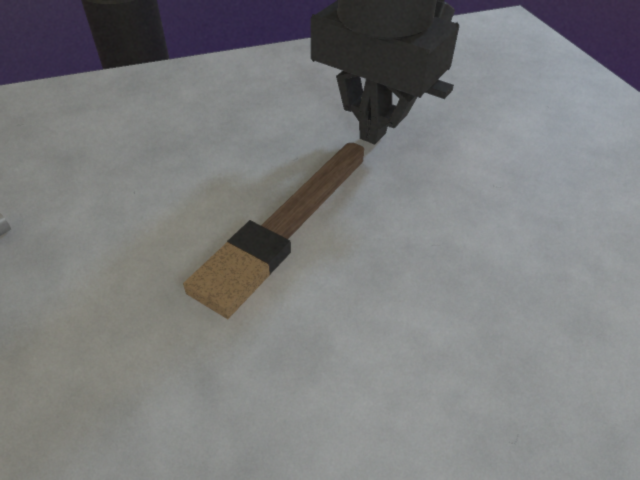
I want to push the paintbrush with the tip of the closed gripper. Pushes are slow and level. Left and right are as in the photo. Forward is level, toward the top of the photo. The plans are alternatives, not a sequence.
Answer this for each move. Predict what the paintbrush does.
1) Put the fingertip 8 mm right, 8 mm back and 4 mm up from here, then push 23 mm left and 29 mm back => It slides along with almost no turn.
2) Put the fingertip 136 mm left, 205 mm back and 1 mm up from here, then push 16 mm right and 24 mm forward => It slides along with almost no turn.
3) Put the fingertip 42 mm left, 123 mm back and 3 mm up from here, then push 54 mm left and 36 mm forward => It slides, and turns counterclockwise by about 30° (seen from above).
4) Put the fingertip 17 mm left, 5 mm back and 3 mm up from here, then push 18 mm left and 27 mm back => It slides along with almost no turn.
